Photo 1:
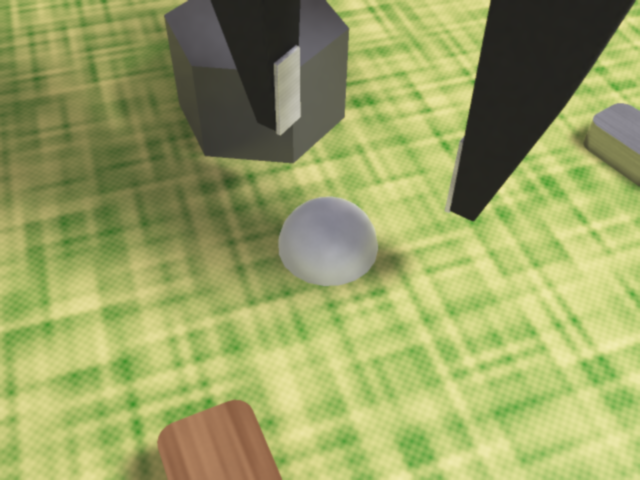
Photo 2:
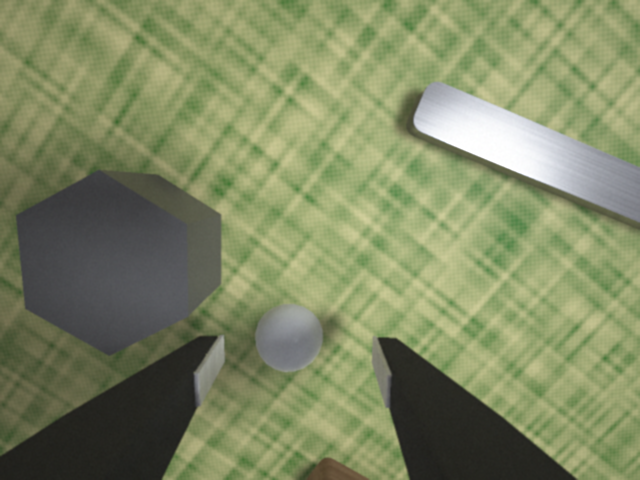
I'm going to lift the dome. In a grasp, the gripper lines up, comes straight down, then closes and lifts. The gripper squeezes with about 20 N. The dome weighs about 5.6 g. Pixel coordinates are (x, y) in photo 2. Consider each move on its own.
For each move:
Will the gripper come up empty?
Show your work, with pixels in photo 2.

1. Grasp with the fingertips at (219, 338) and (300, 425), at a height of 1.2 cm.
Way in: clear.
Between the pads: nothing. They close 0.4 cm to the side of it.
Answer: Yes

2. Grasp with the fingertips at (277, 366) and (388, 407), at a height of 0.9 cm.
Way in: a finger hits the dome at (279, 363).
Answer: Yes
